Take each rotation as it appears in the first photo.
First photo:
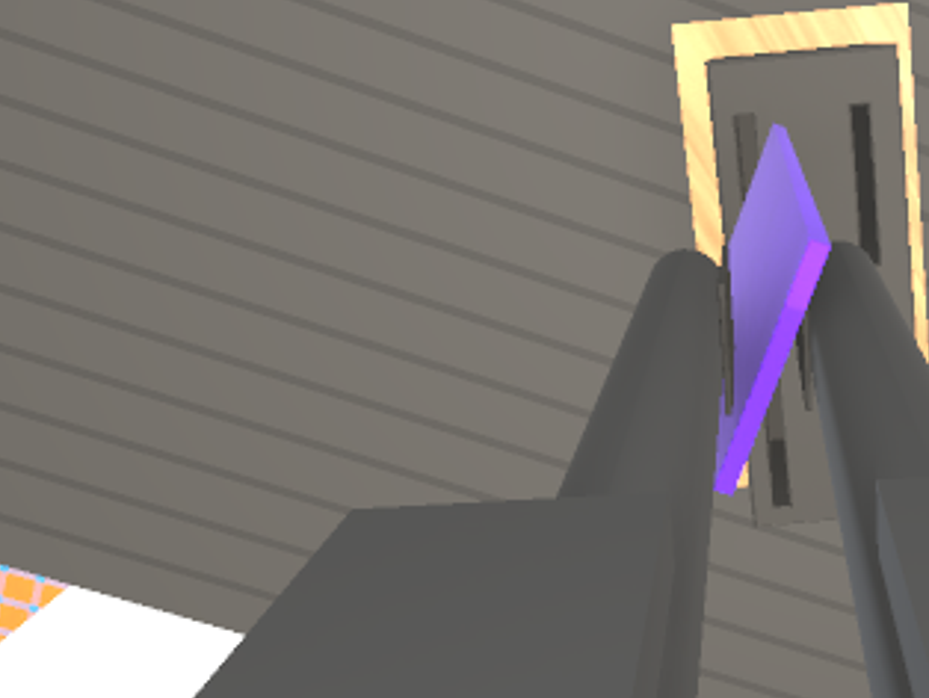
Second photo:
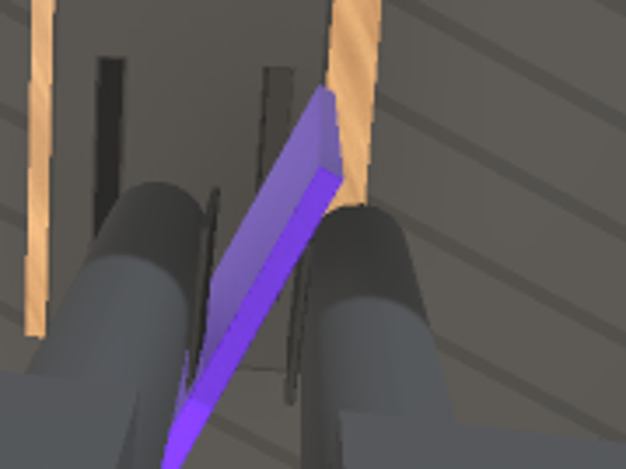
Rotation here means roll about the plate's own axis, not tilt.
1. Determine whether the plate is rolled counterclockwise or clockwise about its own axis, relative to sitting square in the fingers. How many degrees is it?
22 deg clockwise
